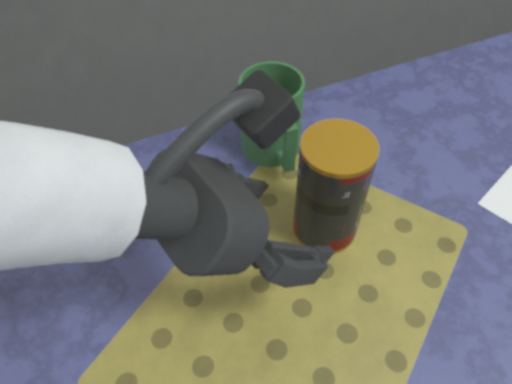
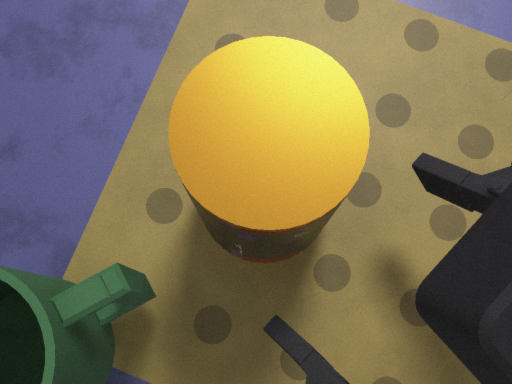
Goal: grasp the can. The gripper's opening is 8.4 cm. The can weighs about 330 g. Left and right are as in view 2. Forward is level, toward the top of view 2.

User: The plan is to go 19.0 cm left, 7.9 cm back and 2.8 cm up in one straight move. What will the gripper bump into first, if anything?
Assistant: The can
